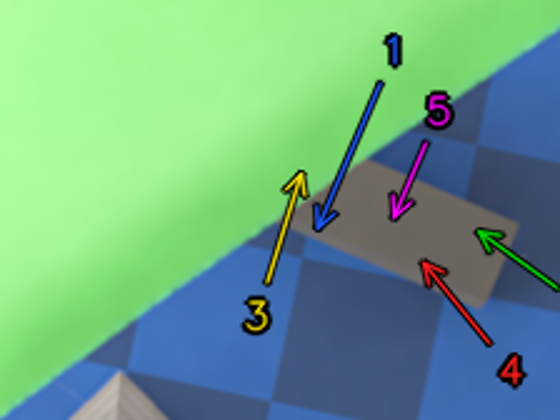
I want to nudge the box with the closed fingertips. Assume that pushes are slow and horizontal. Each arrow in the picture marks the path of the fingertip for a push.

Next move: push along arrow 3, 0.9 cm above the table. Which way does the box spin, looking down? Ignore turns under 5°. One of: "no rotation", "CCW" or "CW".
CW
